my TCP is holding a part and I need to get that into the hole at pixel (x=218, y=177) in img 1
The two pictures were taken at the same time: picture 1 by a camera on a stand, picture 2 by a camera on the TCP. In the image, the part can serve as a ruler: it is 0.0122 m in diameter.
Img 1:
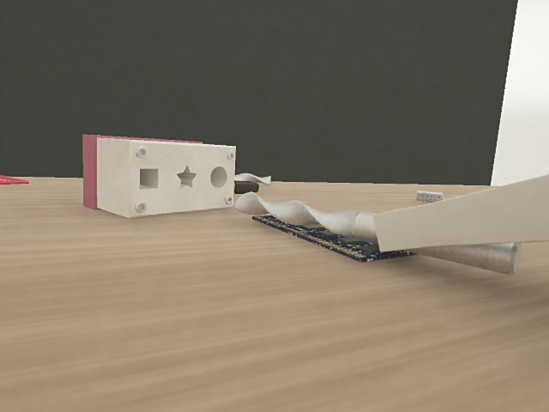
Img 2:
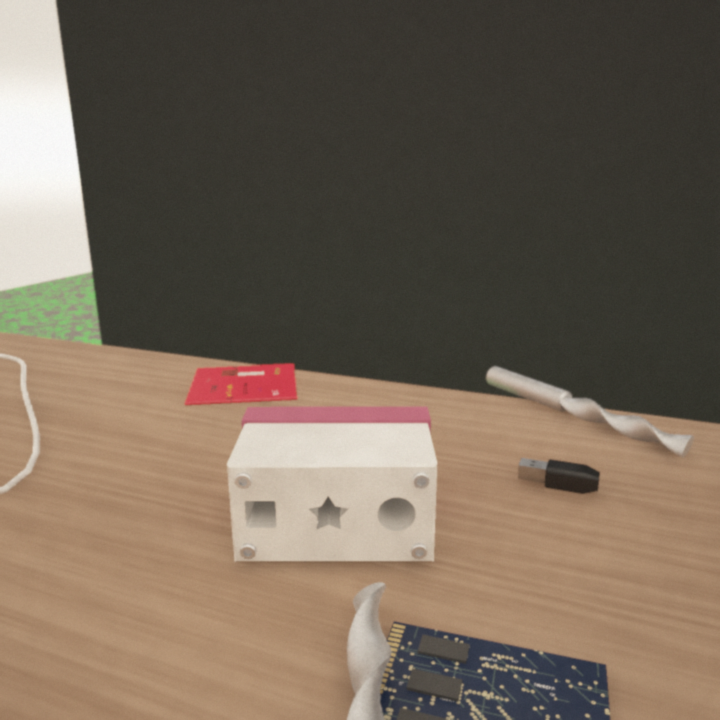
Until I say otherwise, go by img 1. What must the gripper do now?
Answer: Shift the part 11.3 mm up in the image and 7.9 mm away from the camera. Then slide it straight in.
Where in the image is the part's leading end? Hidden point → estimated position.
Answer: x=241, y=201
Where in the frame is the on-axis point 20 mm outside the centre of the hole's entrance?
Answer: x=241, y=180
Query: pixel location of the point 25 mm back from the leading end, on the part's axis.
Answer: x=275, y=208
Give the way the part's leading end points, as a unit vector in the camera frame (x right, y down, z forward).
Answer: [-0.74, -0.15, 0.65]
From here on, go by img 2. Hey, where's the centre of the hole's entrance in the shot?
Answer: x=396, y=514
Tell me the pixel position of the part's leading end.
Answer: x=369, y=594
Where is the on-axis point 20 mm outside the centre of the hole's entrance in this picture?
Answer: x=399, y=547
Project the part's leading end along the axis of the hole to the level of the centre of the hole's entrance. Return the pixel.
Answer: x=368, y=539
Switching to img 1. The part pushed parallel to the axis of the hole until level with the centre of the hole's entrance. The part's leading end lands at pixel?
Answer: x=205, y=194
